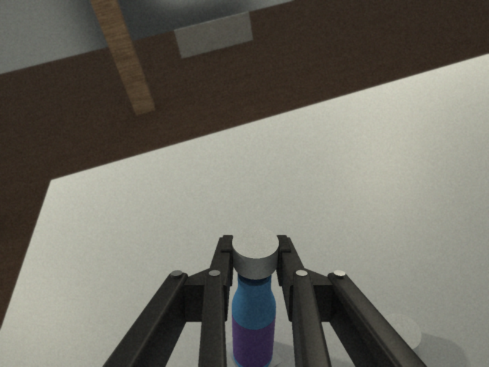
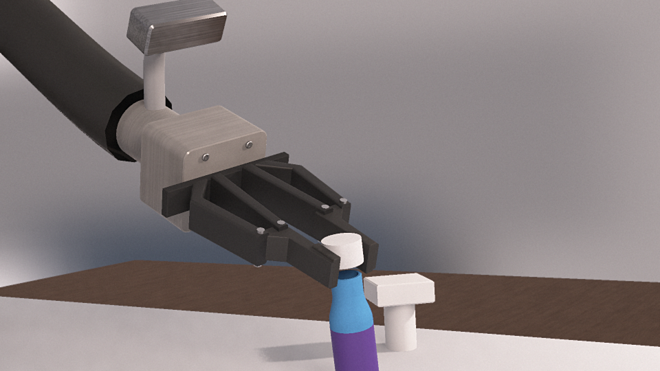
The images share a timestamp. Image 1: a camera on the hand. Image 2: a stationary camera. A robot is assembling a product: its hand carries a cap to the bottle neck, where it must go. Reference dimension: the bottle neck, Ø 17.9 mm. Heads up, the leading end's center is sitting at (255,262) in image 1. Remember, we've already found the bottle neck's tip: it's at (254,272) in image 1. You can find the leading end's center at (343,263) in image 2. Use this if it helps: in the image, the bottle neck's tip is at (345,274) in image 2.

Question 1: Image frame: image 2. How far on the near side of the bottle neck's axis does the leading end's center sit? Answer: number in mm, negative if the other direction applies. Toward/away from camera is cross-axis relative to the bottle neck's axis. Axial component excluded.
0.0

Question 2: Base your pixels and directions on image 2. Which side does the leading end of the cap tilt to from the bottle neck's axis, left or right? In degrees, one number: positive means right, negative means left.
0
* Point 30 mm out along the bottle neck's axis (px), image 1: (255,227)
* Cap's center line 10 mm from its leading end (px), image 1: (255,248)
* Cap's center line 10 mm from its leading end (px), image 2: (341,246)
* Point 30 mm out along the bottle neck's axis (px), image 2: (339,224)
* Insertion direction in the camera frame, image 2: [0.12, 0.96, 0.24]
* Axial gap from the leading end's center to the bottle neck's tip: 7.2 mm
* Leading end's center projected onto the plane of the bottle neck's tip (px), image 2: (345,275)
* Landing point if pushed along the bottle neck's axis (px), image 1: (254,272)

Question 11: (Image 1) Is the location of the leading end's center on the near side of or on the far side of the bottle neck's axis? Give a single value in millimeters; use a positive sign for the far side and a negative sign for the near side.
-0.1
